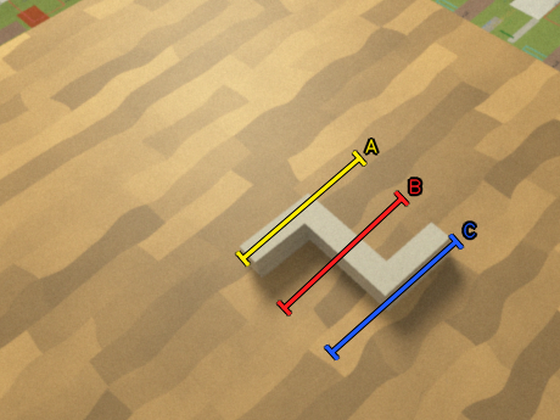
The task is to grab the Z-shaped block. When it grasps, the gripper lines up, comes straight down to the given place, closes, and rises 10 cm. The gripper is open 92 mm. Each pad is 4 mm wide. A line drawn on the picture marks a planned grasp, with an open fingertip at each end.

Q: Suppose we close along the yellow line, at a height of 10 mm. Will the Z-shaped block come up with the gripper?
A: No
